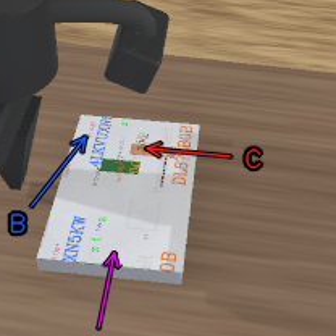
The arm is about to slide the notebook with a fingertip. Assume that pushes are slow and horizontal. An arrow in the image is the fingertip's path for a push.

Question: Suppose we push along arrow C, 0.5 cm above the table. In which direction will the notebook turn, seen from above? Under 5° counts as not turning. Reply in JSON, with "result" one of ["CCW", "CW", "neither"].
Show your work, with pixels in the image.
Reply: The push goes from (230, 156) to (147, 148).
In the image, it goes mostly left.
The center of mass is at (126, 191).
The push's line passes above the center of mass.
Pushing left, above the center of mass, turns it counterclockwise.
Answer: {"result": "CCW"}
